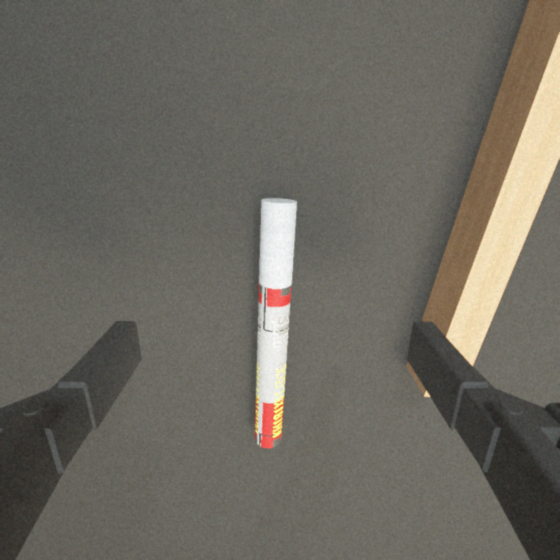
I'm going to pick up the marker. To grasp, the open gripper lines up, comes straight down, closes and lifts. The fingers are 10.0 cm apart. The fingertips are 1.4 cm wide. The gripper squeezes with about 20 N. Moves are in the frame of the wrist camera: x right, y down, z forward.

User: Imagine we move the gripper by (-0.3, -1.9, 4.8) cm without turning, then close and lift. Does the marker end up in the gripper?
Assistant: Yes.
